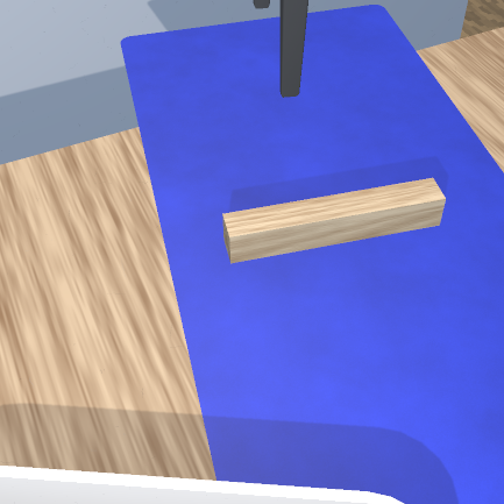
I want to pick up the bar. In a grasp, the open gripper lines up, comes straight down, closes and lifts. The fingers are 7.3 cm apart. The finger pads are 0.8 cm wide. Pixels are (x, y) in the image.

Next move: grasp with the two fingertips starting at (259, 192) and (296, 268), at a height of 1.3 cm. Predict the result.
It's held firmly, and lifts cleanly.
